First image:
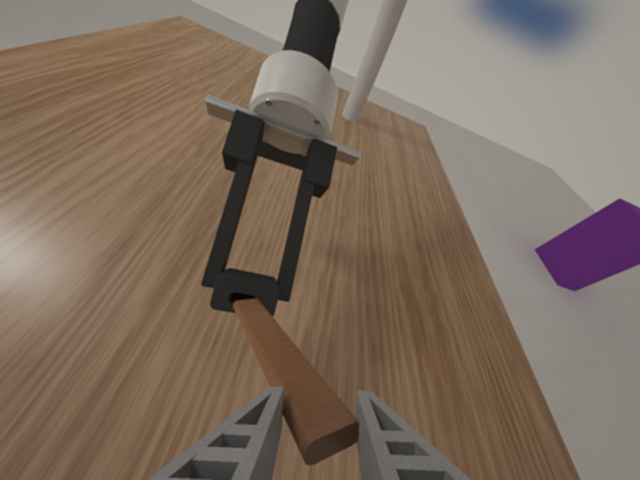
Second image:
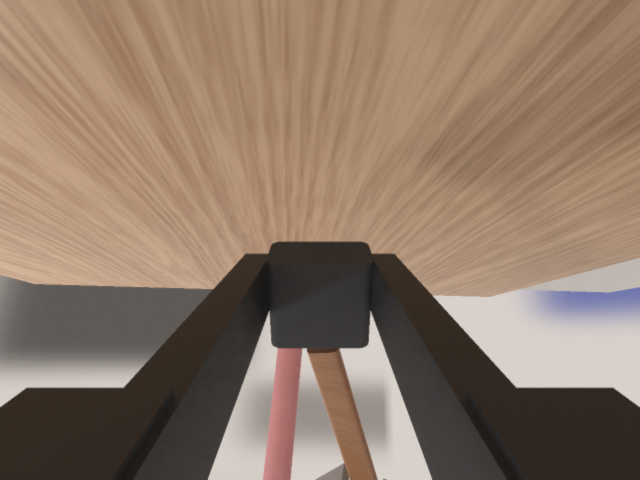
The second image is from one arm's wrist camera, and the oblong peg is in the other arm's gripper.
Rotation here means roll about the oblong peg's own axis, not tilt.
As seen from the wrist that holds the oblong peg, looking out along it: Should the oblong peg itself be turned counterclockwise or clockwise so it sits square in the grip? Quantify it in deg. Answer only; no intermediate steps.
0°
